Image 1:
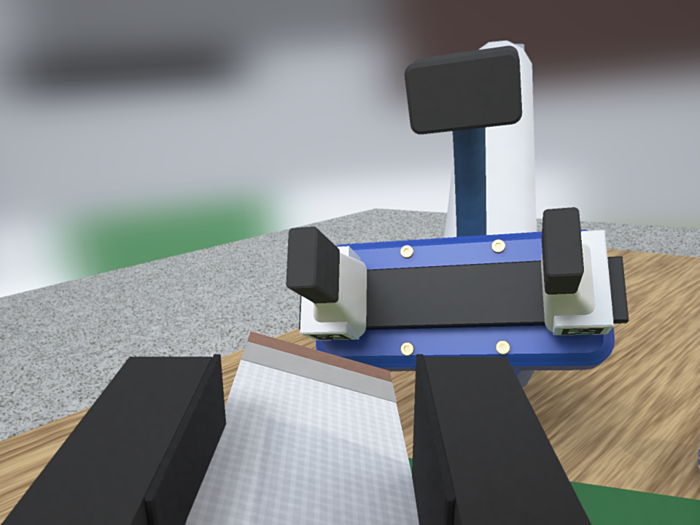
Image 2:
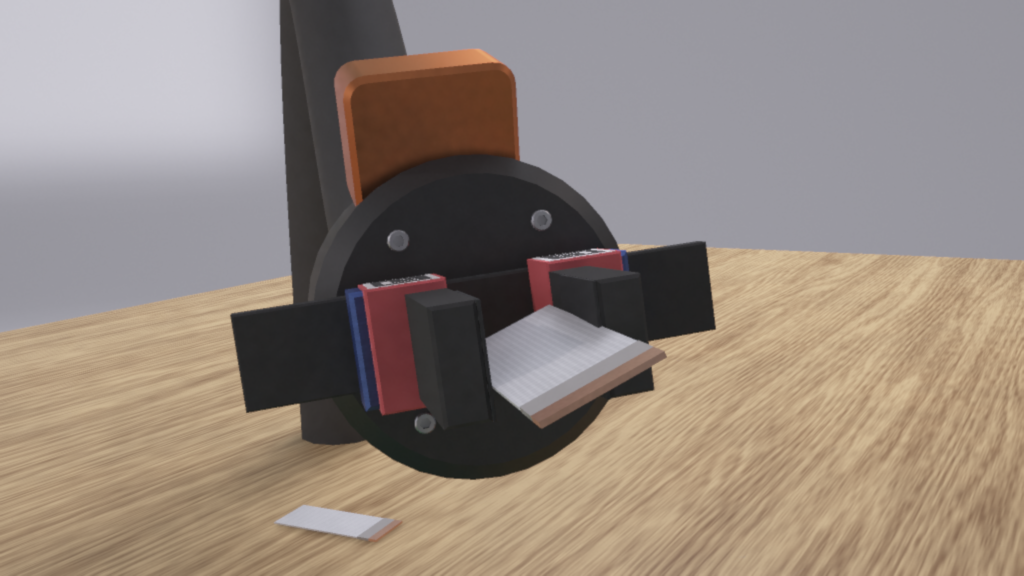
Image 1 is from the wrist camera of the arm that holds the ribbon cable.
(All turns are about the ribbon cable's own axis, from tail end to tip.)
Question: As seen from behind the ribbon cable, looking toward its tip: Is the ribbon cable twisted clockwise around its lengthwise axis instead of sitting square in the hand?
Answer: yes
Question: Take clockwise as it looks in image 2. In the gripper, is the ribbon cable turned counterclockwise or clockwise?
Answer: counterclockwise
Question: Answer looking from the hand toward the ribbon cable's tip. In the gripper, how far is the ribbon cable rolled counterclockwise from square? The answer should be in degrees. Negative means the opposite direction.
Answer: -18
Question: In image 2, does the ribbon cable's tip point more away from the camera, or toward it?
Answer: toward
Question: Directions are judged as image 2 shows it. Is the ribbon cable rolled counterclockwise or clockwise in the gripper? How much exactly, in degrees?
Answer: 18° counterclockwise
